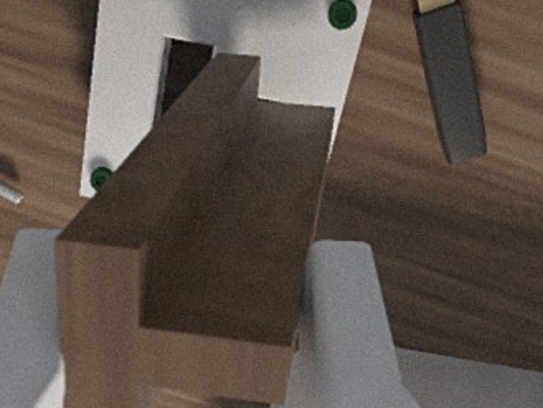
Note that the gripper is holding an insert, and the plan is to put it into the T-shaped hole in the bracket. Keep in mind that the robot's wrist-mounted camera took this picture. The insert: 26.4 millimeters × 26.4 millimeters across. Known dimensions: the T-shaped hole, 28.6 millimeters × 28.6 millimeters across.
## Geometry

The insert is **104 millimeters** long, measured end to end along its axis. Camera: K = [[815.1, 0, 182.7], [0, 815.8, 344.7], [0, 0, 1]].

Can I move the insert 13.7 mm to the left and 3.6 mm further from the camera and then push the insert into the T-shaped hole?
Not yet. Swing the insert's back end 6° to the right, pivoting on its tip. Twist it 8° clockwise, as seen from its back end. Then make that move, and slide it straight in.
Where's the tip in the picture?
x=273, y=119
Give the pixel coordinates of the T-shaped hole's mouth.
x=214, y=110
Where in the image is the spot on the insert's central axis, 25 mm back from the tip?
x=259, y=153
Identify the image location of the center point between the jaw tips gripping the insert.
x=192, y=270
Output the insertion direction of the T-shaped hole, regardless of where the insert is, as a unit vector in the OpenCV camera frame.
[0.10, -0.52, 0.85]
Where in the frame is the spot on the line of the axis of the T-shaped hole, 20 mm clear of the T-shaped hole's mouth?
x=207, y=136
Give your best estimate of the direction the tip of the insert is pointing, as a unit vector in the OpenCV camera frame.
[0.20, -0.50, 0.84]
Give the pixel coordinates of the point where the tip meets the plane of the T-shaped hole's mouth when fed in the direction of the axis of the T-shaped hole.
x=273, y=103
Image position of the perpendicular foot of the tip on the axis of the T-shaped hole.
x=209, y=126
